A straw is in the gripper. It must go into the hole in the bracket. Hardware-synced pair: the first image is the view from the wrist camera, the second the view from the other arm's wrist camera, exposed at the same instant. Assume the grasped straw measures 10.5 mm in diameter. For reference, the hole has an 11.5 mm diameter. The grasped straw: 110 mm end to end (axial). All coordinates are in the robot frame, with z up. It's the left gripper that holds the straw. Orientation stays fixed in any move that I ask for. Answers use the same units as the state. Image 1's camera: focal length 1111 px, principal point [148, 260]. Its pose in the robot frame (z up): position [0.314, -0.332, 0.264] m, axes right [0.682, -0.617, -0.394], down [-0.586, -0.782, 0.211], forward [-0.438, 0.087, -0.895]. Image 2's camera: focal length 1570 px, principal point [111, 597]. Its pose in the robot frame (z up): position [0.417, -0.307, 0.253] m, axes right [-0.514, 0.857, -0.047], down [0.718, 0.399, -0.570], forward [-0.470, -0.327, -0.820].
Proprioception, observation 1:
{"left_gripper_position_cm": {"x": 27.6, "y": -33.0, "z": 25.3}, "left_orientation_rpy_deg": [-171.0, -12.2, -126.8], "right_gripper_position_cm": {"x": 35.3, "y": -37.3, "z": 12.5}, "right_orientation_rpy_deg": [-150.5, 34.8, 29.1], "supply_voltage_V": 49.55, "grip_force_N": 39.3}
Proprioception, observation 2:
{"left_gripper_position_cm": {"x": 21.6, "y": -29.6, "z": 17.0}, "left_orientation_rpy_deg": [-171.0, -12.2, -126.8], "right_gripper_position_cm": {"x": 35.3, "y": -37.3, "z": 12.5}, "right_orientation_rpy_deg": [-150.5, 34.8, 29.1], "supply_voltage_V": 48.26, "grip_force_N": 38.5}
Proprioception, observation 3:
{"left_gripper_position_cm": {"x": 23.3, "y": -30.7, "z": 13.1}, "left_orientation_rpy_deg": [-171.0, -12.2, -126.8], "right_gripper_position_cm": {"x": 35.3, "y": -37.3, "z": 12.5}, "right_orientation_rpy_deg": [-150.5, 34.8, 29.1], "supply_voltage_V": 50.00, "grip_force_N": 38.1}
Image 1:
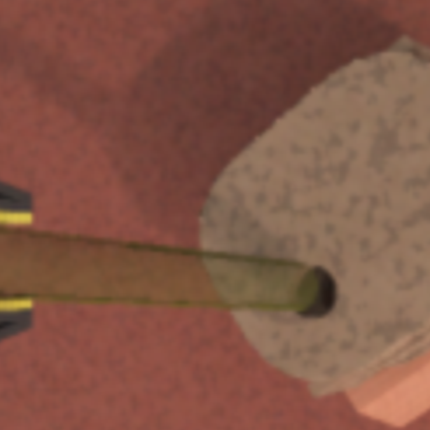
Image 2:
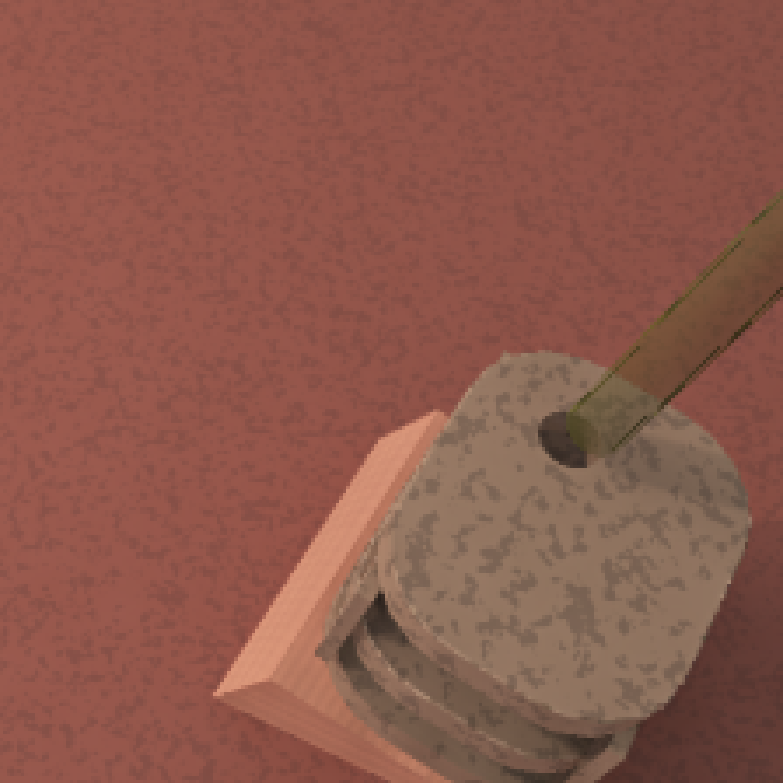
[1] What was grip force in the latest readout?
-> 38.1 N
